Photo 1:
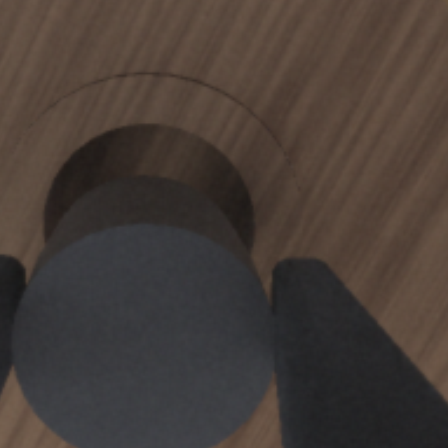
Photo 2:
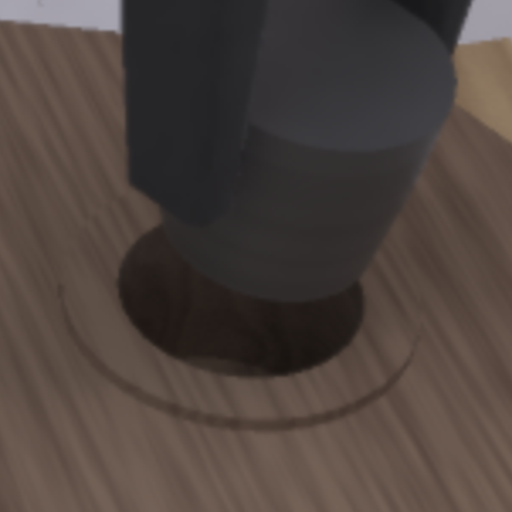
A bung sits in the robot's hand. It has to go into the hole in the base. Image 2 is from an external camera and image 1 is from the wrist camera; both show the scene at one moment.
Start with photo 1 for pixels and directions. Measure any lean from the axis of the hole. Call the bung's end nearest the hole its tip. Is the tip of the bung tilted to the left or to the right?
The tip is tilted to the left.
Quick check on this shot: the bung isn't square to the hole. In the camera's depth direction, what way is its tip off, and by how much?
Toward the camera, 4°
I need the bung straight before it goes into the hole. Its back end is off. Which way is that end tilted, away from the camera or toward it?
Away from the camera.
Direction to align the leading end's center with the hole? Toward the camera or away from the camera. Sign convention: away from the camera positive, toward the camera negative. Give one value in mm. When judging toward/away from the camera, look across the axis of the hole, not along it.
-1.9
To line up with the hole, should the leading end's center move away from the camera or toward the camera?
Toward
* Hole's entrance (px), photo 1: (149, 227)
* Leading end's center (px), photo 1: (144, 266)
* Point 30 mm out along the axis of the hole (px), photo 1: (135, 298)
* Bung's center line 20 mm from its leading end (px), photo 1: (145, 333)
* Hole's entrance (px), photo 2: (240, 291)
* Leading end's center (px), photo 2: (266, 224)
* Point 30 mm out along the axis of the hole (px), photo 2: (276, 83)
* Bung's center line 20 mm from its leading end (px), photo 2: (311, 86)
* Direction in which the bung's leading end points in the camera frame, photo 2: [-0.10, 0.70, 0.71]
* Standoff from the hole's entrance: 11.4 mm
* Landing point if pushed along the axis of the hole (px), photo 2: (253, 300)
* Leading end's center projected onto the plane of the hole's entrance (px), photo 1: (149, 241)
